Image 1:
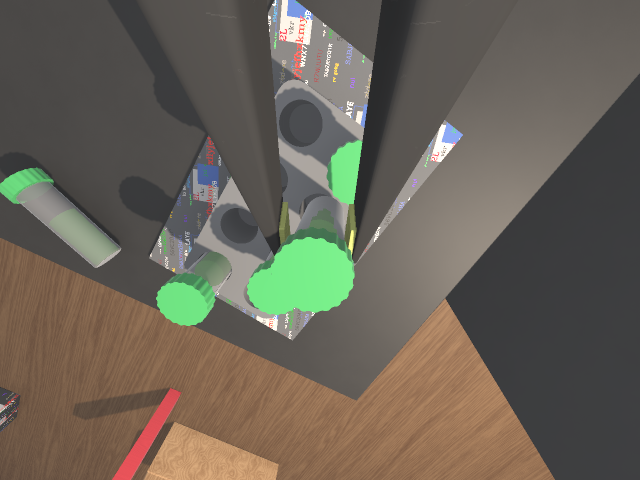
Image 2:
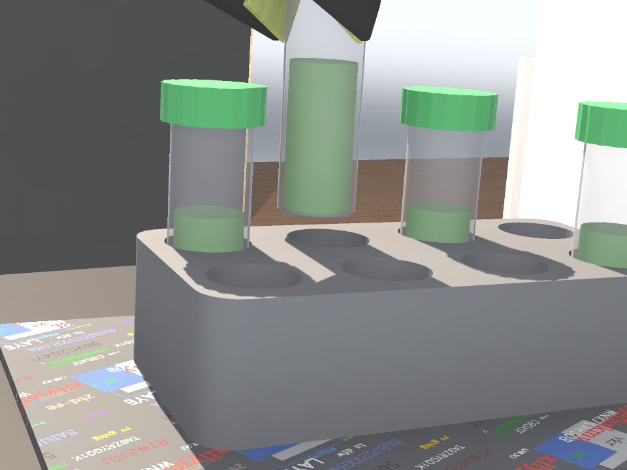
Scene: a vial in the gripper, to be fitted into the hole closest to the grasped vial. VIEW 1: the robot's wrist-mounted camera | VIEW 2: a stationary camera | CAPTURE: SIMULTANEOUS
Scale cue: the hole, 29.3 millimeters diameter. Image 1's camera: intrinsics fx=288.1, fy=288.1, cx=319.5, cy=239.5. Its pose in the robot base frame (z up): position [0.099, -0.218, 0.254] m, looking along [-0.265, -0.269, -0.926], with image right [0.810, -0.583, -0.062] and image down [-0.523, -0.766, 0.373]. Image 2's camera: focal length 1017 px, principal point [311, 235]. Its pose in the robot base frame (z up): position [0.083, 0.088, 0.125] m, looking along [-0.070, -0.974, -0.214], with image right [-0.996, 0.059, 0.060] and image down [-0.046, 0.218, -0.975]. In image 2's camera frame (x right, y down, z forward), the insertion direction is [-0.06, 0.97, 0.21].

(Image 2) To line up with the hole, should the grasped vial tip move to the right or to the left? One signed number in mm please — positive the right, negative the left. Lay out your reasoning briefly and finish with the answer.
Tip at [315, 211], hole at [328, 237]
Gap along the axis ≈ 8.9 mm
Pushed straight in, it lands at [314, 236]
Its miss has a component of 14.2 px to the left
Scale that way ≈ 2.84 px/mm
Offset = 14.2 / 2.84 = 5.0 mm
Final answer: +5.0
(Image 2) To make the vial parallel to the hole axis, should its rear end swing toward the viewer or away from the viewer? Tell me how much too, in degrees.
Away, 2°
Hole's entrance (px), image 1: [318, 212]
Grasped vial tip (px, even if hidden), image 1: [324, 214]
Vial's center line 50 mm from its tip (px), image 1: [319, 238]
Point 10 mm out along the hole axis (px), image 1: [317, 216]
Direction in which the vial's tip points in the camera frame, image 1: [0.07, -0.35, 0.93]
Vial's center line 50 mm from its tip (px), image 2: [323, 67]
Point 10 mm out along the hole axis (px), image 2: [330, 209]
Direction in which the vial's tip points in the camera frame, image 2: [-0.05, 0.97, 0.24]
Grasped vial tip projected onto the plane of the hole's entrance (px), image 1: [325, 211]
